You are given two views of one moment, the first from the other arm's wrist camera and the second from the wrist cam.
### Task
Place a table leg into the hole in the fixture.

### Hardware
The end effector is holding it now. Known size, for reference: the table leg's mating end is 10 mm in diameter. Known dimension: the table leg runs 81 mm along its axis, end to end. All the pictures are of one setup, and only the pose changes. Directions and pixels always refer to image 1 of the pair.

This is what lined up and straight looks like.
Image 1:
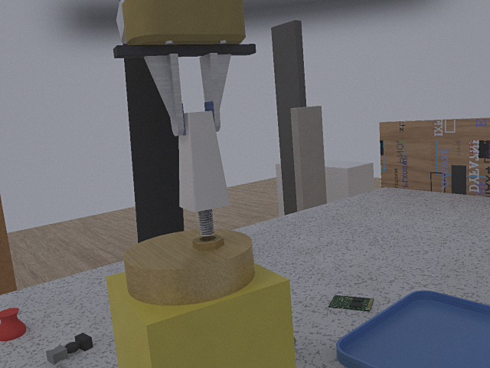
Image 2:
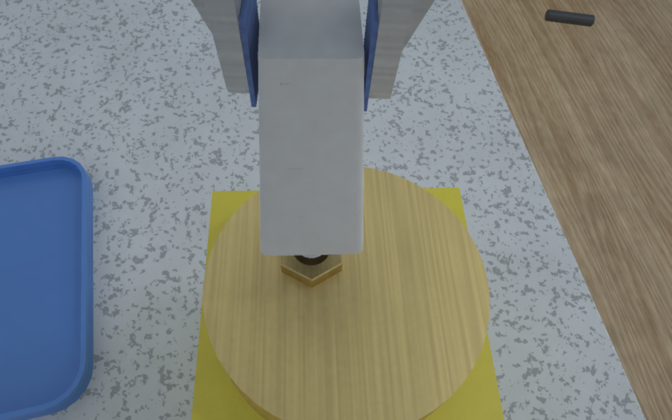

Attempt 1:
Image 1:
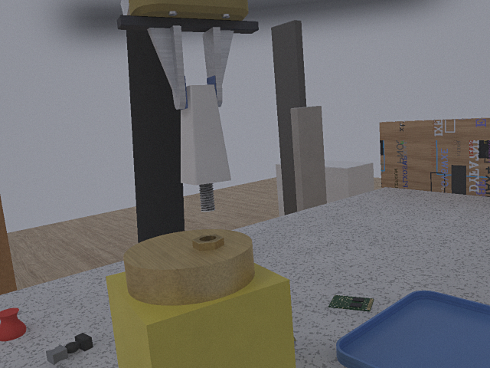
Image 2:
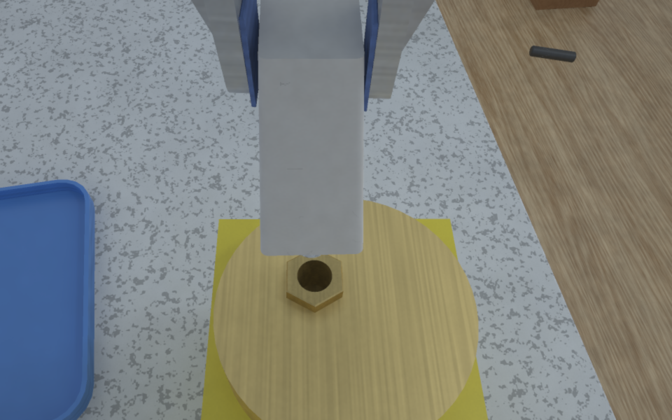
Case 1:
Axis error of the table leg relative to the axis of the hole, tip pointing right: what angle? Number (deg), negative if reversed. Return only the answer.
-0.7

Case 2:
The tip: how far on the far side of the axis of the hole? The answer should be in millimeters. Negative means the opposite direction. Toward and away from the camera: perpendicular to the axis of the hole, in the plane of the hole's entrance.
-0.7

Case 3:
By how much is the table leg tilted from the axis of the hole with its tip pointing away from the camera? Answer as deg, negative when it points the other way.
-2.5

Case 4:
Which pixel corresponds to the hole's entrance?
(207, 238)

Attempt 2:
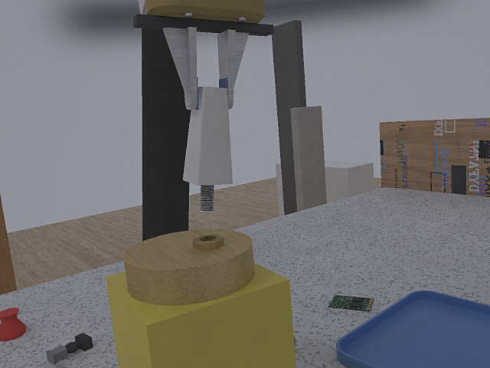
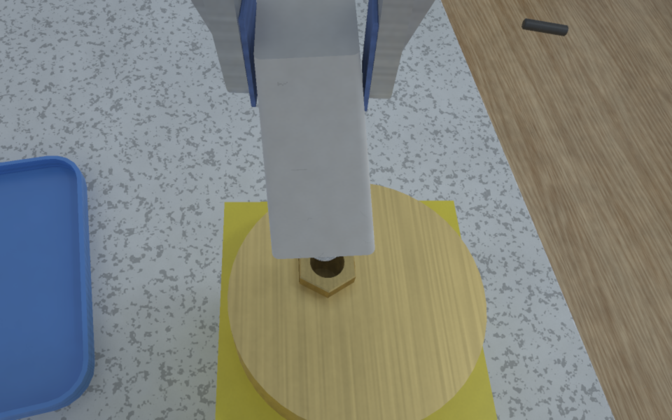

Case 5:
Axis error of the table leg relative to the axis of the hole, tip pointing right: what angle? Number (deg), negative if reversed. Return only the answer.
-7.4

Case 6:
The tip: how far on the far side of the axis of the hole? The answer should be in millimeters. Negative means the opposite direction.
3.7

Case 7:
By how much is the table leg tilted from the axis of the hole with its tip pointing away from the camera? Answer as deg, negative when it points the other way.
-0.2

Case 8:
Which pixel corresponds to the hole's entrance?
(207, 238)

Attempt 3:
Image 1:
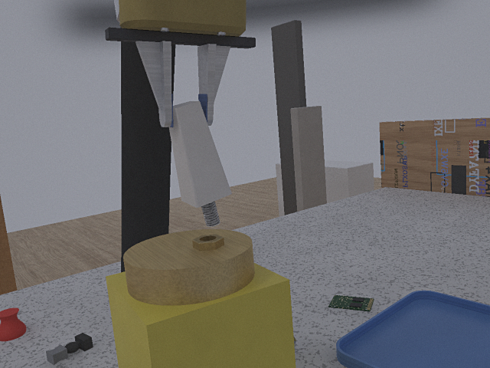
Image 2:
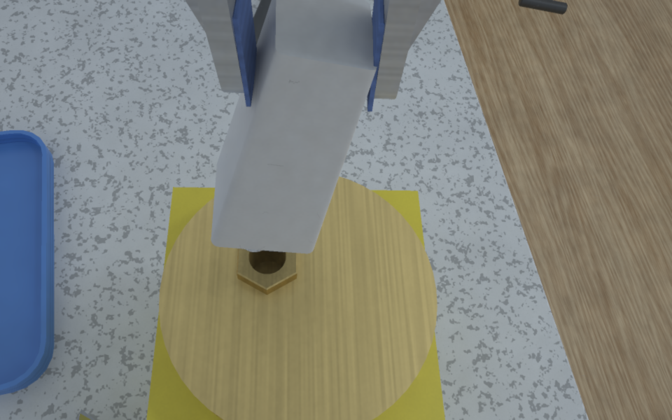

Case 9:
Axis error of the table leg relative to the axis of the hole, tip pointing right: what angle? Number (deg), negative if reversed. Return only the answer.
8.3

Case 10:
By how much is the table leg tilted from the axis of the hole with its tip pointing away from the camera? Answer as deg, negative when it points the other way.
7.5

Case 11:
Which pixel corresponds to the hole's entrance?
(207, 238)

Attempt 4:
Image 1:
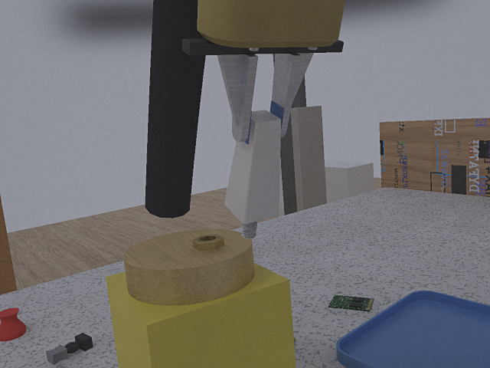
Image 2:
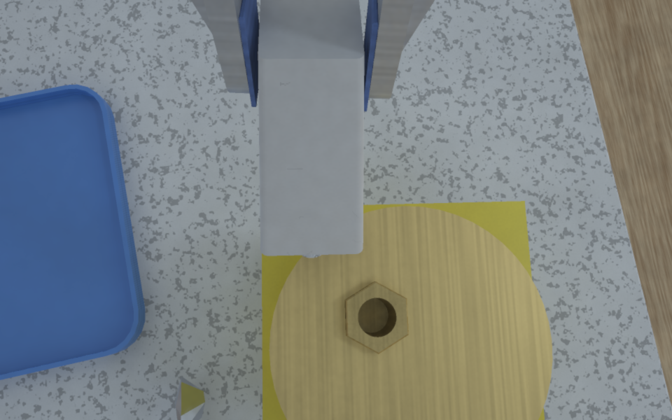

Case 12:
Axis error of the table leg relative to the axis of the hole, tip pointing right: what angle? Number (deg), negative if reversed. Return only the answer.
-8.1

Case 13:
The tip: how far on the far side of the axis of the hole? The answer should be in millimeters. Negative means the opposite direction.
-11.2

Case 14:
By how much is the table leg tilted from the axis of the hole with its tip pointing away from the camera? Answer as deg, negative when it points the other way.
19.6

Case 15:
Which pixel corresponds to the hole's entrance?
(207, 238)
